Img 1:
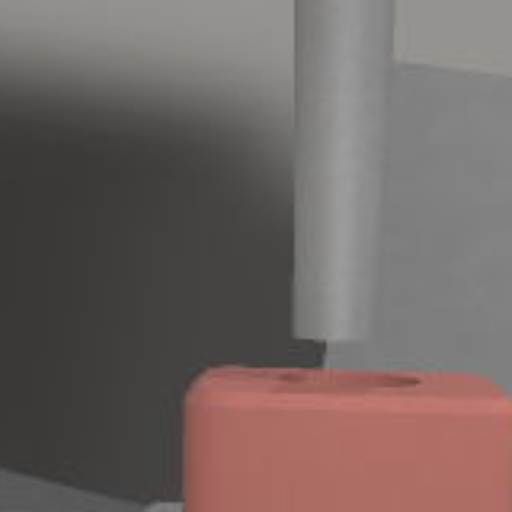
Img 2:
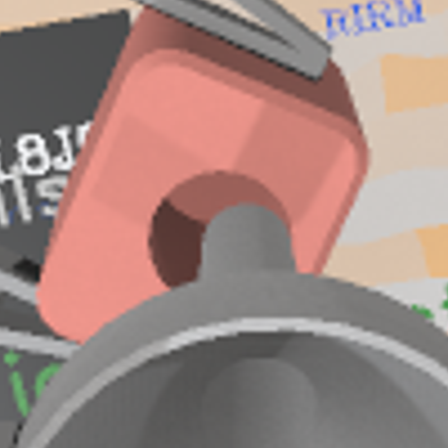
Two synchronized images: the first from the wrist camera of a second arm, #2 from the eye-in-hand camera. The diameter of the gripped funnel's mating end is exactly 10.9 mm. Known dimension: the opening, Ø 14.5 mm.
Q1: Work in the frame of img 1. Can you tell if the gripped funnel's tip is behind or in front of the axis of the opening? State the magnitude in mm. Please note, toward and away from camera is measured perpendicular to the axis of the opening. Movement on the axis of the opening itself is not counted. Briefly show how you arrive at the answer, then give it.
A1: Img 1: leading end at [335, 337], opening at [349, 379]
Img 2: leading end at [246, 246], opening at [220, 241]
Let g be the gap along the axis, d the offset away from img 1's camera, and s the offset to the right in img 1
s ≈ -1.6 mm
In img 1 it looks 4.3 mm out along the axis: 0.99 g + 0.1 d = 4.3
In img 2 it looks 2.5 mm across the axis (right is positive): 0.89 d - 0.46 s = 2.5
Solving: g = 4.1 mm, d = 2.0 mm
=> Behind, 2.0 mm
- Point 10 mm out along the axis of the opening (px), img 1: [352, 281]
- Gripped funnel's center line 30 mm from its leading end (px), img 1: [344, 46]
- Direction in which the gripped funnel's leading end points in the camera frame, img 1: [-0.03, 1.00, 0.09]
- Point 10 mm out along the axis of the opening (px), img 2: [221, 269]
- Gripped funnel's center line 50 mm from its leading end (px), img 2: [260, 425]
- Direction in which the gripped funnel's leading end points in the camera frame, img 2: [0.03, -0.24, 0.97]
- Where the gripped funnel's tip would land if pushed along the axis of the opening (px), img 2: [245, 235]
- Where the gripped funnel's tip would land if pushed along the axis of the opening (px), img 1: [334, 376]
